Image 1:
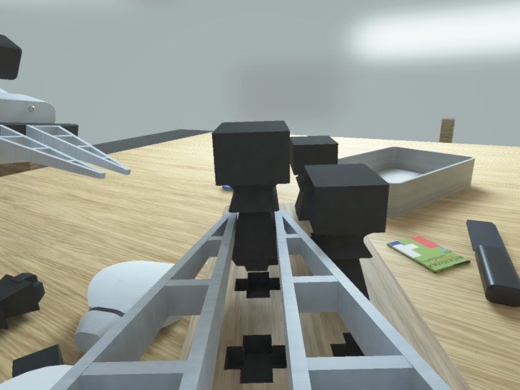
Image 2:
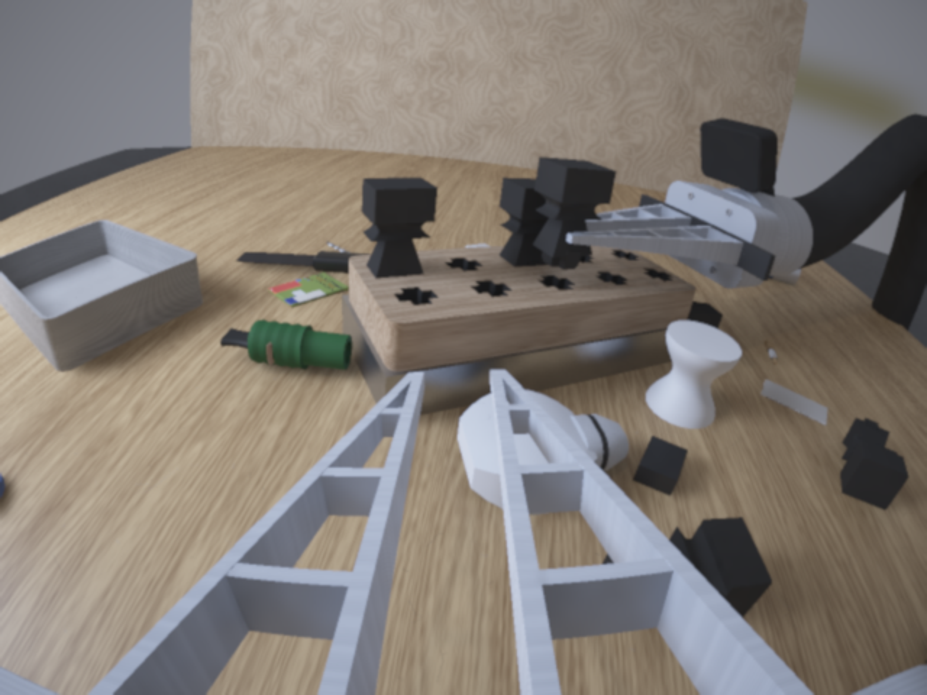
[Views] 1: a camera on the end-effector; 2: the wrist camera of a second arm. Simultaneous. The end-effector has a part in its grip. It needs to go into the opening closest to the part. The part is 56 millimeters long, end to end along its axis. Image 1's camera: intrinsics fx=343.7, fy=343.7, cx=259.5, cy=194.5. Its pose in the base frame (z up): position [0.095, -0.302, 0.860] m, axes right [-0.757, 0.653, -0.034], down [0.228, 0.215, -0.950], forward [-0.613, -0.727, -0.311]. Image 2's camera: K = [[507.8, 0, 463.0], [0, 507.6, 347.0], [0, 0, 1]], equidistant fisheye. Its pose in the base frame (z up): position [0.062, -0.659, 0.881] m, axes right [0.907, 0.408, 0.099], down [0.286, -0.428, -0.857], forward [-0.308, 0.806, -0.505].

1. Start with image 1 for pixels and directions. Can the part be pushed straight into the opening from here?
Yes. It's lined up and straight, so push it straight in.

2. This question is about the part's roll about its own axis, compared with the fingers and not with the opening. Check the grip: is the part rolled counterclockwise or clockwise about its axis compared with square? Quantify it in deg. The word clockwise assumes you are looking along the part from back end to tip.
0 deg

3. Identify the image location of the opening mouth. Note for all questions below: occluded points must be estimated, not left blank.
(258, 284)

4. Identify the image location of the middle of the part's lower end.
(257, 260)

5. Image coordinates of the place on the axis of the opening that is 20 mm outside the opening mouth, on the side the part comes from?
(256, 241)

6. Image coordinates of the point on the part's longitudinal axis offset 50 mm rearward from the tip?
(252, 141)

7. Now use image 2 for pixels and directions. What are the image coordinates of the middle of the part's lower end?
(560, 263)

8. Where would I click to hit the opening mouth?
(556, 282)

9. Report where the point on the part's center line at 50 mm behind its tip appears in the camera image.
(576, 174)

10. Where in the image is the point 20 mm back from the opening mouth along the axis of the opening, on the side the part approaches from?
(563, 248)

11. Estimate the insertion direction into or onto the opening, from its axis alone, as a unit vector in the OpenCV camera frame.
[-0.10, 0.86, 0.51]

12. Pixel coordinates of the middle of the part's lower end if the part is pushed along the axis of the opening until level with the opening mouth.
(556, 282)

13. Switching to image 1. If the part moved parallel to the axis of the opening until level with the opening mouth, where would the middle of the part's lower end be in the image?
(258, 284)
